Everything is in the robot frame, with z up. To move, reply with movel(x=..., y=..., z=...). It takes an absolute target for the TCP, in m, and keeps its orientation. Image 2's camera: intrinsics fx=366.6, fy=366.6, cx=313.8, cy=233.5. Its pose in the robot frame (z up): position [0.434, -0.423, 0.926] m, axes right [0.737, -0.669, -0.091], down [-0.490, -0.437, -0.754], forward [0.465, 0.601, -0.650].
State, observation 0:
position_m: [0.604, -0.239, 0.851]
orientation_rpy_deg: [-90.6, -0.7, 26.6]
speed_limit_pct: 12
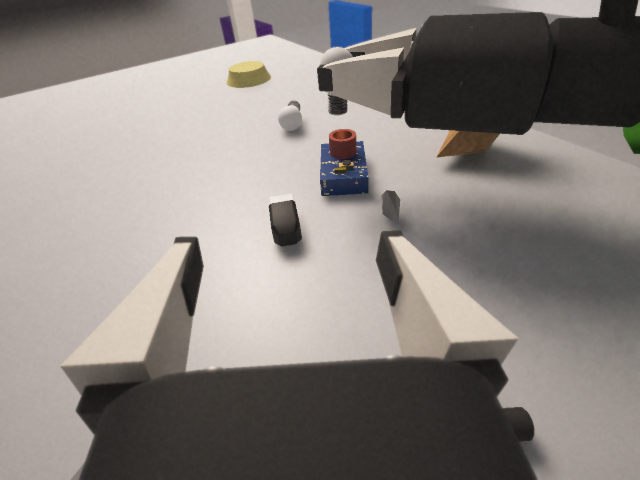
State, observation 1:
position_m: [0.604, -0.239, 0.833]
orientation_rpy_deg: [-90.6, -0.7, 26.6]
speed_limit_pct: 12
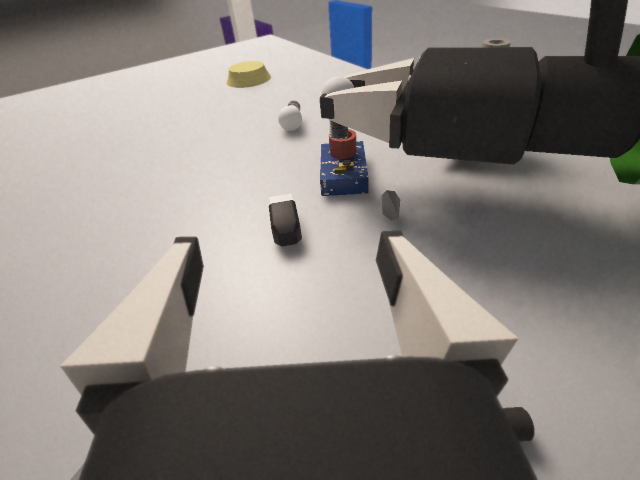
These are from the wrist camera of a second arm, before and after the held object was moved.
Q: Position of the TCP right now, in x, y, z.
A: [0.604, -0.239, 0.833]
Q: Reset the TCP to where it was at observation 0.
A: movel(x=0.604, y=-0.239, z=0.851)
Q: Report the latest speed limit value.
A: 12%
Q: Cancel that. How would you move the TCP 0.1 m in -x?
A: movel(x=0.504, y=-0.239, z=0.833)
